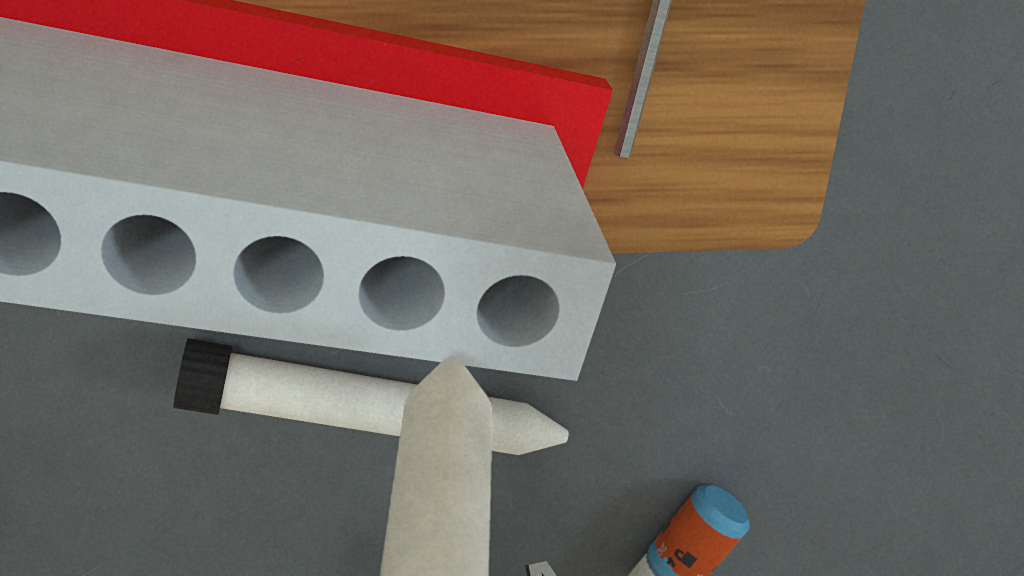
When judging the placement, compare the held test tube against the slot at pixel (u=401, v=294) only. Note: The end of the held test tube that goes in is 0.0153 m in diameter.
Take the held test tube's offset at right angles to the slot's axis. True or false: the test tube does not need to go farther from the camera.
True
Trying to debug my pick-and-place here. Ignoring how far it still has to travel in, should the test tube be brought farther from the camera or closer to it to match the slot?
Closer
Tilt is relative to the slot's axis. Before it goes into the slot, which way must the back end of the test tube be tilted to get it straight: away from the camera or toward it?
The back end must be tilted 1.8° toward the camera.
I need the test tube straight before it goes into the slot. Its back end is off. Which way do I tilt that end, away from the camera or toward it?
Toward the camera.
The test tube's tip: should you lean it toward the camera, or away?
away
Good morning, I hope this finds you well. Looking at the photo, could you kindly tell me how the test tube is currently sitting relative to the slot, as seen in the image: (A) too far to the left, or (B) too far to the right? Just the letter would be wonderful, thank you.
B
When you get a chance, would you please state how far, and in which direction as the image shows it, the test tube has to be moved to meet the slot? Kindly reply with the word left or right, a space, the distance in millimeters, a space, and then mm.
left 7.8 mm
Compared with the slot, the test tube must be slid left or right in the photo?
Left
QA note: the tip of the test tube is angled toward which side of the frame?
Right
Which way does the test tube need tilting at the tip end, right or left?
Left
